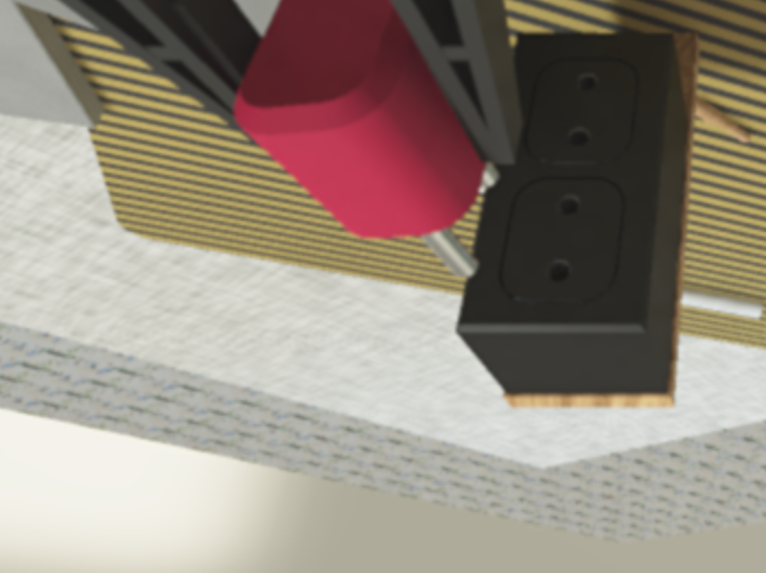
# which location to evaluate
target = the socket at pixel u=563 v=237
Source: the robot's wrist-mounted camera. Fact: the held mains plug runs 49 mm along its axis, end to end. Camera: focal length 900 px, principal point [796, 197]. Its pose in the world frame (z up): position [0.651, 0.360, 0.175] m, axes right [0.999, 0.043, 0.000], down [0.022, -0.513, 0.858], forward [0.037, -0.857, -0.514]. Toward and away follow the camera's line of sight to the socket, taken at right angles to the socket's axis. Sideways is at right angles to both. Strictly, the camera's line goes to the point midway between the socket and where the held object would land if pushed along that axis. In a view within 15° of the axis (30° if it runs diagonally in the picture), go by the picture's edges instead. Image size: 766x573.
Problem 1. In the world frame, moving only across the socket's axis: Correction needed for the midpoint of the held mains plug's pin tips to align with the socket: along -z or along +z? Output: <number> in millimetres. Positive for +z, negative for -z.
-30.2

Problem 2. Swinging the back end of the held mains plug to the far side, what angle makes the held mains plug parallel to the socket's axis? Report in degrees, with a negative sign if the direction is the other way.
-6.9

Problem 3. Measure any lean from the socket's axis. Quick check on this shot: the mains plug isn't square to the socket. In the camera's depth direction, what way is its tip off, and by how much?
Toward the camera, 6.9°

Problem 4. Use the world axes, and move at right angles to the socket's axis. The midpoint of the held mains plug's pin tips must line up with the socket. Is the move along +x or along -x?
-x

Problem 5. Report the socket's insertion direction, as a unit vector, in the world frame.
[0.04, -1.00, 0.00]

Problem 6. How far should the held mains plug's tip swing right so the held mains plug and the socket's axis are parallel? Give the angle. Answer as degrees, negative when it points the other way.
-5.2

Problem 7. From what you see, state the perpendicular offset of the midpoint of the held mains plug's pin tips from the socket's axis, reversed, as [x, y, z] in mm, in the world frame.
[-1.8, -0.1, -30.2]

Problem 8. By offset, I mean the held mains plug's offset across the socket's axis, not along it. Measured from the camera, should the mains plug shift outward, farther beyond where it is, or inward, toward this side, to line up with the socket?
Outward

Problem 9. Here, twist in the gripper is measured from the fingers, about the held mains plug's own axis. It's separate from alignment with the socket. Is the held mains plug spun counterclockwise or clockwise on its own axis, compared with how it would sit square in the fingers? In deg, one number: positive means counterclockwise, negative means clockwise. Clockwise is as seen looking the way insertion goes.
-0.2

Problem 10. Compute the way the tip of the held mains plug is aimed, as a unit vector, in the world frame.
[0.17, -0.98, 0.05]

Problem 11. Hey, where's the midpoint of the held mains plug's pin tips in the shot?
[477, 222]

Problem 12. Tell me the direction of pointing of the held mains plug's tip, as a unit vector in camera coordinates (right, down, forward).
[0.13, 0.56, 0.82]

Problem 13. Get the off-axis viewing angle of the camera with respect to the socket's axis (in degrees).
31.4°

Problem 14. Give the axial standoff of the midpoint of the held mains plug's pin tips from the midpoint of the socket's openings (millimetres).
61.7 mm

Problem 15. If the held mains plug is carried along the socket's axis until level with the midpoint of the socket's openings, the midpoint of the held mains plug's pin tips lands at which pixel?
[554, 348]
